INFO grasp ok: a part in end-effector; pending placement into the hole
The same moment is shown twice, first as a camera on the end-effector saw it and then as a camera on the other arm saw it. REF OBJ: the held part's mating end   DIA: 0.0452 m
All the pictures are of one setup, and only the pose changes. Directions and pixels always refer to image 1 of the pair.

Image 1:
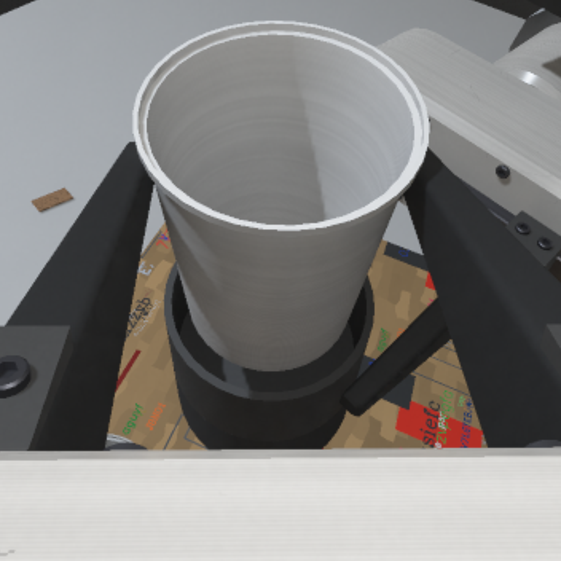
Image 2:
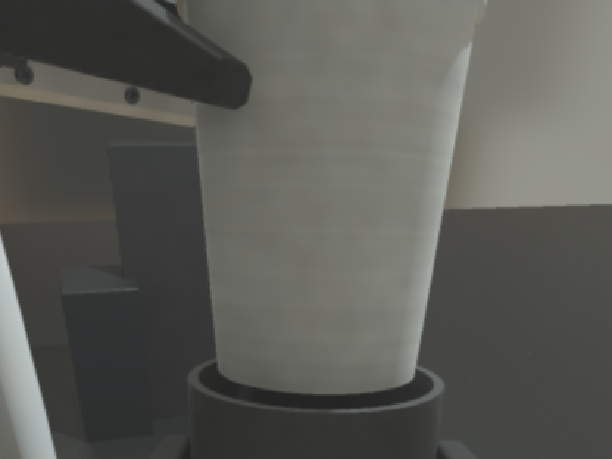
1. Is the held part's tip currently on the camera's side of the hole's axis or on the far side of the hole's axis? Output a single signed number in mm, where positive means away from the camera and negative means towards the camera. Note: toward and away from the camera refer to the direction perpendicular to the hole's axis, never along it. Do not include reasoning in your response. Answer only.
0.0
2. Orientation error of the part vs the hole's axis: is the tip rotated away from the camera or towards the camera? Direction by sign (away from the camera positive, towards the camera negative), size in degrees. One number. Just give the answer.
0.0
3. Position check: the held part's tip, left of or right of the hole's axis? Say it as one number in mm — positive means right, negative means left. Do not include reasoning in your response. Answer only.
0.0
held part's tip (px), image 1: (269, 292)

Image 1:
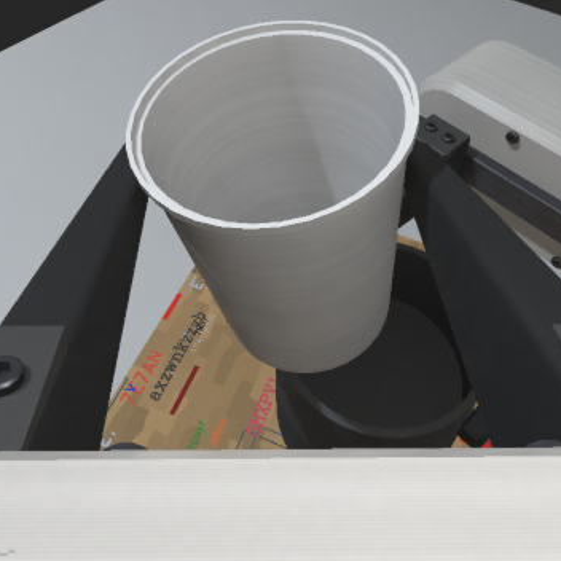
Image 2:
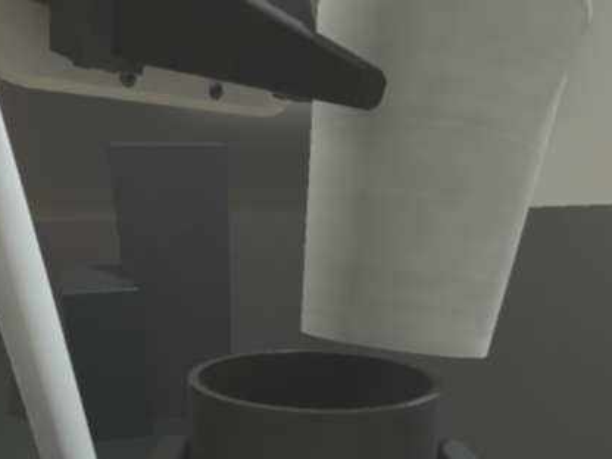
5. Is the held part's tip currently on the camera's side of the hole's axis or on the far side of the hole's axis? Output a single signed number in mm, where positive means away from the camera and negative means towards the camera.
2.5
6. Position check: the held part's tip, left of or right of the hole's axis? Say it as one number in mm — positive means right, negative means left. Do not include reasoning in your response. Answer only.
-21.5
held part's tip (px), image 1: (306, 294)
